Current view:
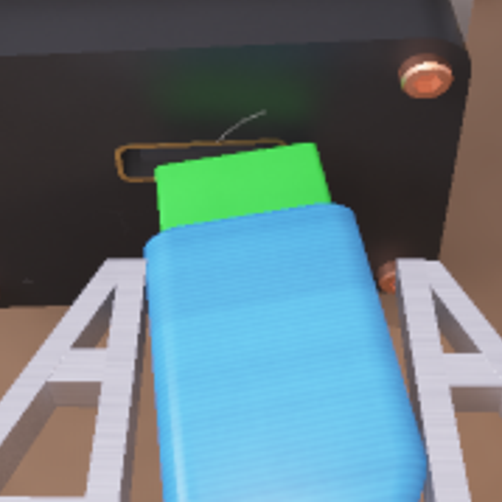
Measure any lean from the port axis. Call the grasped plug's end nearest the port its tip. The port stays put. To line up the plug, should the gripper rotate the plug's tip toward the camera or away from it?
Rotate the tip 2° away from the camera.
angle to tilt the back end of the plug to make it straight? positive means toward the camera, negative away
+2°
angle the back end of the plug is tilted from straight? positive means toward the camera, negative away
-2°
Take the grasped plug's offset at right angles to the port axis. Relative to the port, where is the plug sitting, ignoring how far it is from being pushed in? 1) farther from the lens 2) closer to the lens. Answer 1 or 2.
2
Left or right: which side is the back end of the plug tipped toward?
Right
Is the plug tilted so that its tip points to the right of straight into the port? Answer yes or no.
no
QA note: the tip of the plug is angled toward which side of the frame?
Left
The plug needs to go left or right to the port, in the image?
Left
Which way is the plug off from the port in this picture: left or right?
right
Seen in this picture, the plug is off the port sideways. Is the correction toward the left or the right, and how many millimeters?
Toward the left, 4.2 mm
